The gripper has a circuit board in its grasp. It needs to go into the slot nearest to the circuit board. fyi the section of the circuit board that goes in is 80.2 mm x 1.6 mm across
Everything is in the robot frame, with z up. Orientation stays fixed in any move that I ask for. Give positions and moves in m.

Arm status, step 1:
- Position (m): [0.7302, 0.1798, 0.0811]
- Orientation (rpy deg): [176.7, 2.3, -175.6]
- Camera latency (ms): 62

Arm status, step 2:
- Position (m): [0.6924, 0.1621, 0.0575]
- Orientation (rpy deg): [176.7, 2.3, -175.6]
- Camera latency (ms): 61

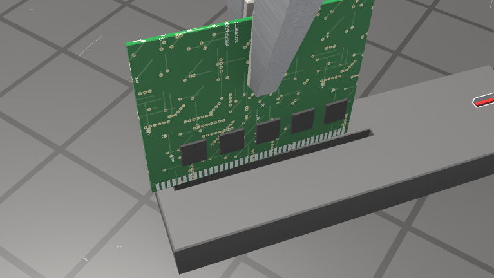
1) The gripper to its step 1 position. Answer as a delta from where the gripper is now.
[0.0378, 0.0177, 0.0236]
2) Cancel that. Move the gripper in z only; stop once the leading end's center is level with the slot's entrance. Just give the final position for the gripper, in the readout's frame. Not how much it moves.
[0.6924, 0.1621, 0.0552]
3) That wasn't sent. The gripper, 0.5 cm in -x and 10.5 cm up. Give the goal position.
[0.6874, 0.1621, 0.1625]
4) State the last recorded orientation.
[176.7, 2.3, -175.6]
